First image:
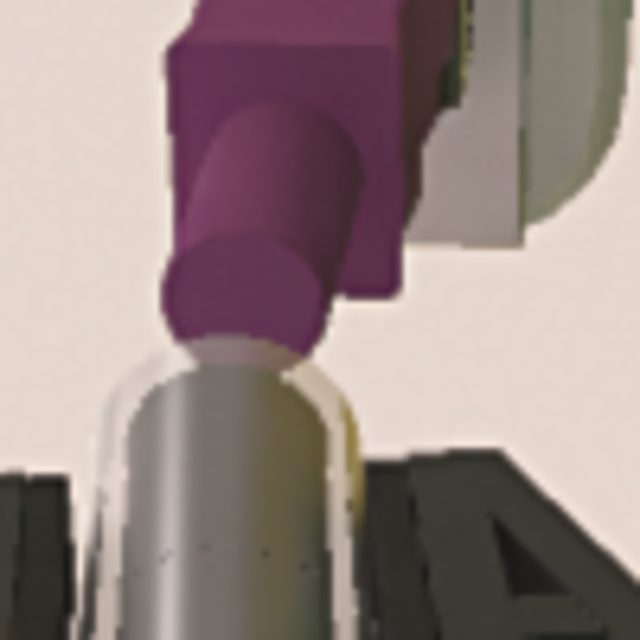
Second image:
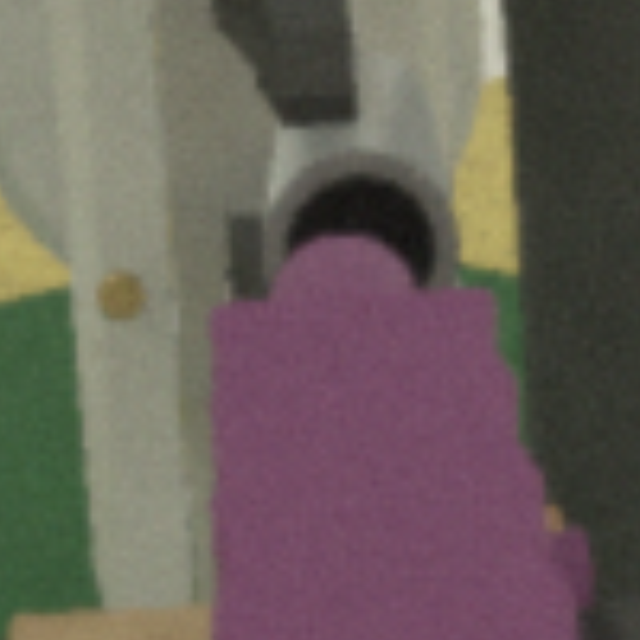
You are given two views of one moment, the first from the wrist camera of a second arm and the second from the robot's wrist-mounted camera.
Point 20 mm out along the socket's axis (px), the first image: [229, 263]
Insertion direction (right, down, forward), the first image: [0.00, 0.58, -0.82]
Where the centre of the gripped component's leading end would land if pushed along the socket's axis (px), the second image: [342, 264]
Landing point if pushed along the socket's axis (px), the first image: [243, 430]
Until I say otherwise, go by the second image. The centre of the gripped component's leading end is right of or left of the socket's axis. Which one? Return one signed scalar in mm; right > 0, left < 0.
-1.2
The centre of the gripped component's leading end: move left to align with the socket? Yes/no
No
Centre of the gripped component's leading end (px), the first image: [243, 307]
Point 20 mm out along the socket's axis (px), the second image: [362, 315]
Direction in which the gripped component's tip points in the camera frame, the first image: [-0.14, 0.54, -0.83]
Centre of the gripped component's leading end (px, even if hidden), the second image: [342, 304]
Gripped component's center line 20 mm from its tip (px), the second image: [358, 426]
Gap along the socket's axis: 12.7 mm
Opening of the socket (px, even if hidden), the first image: [227, 452]
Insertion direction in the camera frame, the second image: [0.03, -0.35, 0.93]
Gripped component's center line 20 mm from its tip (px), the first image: [290, 155]
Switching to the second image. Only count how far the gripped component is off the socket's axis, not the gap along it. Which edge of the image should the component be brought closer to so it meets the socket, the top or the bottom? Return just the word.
top
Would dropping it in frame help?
No
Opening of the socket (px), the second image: [360, 251]
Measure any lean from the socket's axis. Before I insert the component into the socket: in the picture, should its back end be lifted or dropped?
Lifted
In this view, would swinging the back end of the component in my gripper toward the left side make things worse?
No
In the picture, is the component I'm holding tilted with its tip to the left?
Yes
